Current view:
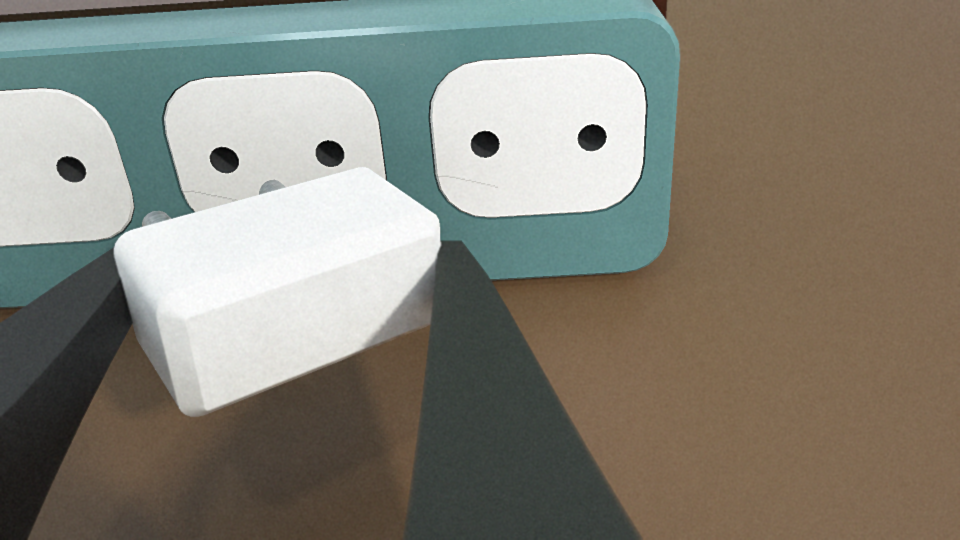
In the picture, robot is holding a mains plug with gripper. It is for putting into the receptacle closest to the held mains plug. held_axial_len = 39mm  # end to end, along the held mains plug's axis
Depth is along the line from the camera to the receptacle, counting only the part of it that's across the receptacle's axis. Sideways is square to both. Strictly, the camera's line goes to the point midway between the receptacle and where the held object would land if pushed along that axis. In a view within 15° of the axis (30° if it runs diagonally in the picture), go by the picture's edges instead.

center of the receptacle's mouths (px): (277, 157)
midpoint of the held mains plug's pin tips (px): (214, 206)
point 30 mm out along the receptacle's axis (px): (238, 241)
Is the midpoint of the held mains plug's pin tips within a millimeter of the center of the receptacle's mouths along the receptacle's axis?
no
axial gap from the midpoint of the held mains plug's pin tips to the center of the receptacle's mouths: 18.1 mm
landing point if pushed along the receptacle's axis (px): (240, 159)
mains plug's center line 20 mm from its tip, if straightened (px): (178, 272)
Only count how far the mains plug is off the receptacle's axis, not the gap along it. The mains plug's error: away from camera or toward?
Away from the camera.
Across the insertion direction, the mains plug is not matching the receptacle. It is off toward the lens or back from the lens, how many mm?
Back from the lens, 3.7 mm.
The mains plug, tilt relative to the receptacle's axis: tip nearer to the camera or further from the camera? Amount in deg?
20.5 degrees further
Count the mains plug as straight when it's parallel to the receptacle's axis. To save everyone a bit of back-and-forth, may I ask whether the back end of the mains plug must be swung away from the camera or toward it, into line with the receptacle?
Away
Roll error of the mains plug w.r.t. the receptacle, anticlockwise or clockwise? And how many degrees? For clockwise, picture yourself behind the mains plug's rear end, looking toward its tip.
3.5 degrees clockwise
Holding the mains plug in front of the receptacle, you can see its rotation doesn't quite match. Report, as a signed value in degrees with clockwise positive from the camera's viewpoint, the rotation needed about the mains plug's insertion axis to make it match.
-3.5 degrees
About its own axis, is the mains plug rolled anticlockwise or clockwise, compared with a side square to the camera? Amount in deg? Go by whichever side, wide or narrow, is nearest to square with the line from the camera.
29.8 degrees clockwise
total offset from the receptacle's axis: 6.5 mm
